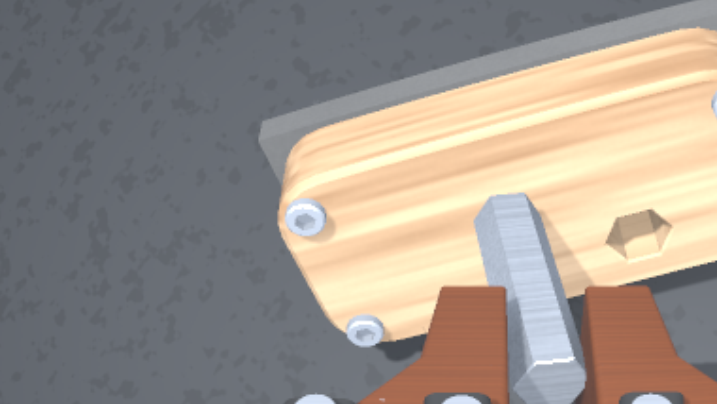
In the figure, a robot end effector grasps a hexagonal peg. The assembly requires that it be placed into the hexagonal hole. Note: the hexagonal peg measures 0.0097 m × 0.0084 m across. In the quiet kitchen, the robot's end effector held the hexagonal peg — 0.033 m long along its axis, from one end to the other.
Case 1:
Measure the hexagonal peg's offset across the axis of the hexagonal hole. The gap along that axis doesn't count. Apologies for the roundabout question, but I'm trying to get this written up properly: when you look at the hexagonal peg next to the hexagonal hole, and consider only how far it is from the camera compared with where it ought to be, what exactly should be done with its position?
Move it farther from the camera

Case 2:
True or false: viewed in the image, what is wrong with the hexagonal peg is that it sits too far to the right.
False

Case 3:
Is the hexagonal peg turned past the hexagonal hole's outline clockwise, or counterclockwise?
clockwise

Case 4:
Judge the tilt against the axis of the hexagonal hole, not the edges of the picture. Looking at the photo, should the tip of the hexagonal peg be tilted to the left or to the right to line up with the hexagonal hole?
To the right.
